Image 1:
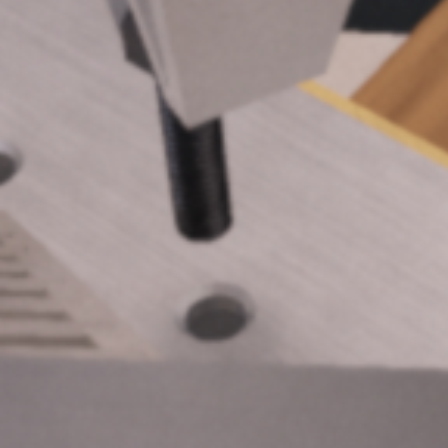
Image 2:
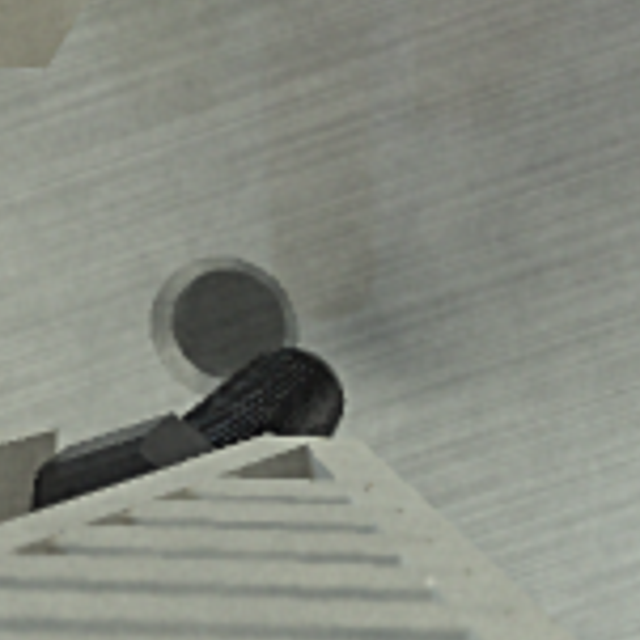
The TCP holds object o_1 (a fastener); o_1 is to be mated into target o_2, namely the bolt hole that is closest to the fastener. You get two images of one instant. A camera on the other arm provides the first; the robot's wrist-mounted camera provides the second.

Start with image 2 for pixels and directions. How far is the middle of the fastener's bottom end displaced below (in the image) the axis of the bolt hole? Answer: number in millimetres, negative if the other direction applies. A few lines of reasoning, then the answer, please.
Tip at (292, 398), bolt hole at (224, 328)
Gap along the axis ≈ 6.8 mm
Pushed straight in, it lands at (324, 367)
Its miss has a component of 39.2 px toward the bottom of the picture
Scale that way ≈ 17.42 px/mm
Offset = 39.2 / 17.42 = 2.3 mm
Answer: +2.3
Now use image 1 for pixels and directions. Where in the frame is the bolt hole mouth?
(215, 311)
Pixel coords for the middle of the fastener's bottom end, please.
(204, 223)
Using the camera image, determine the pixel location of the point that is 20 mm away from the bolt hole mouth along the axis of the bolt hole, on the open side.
(196, 166)
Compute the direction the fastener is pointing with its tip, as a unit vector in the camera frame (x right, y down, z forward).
[-0.01, 0.74, 0.67]
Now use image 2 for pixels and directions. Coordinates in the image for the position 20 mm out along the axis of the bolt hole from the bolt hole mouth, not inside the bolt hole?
(110, 420)
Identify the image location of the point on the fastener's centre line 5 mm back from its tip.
(265, 421)
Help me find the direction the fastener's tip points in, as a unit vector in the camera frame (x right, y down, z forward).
[0.01, -0.22, 0.98]
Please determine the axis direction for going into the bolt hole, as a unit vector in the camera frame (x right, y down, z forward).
[0.00, -0.22, 0.98]
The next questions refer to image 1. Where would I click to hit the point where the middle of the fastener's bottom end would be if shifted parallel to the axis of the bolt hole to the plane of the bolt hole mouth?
(210, 270)
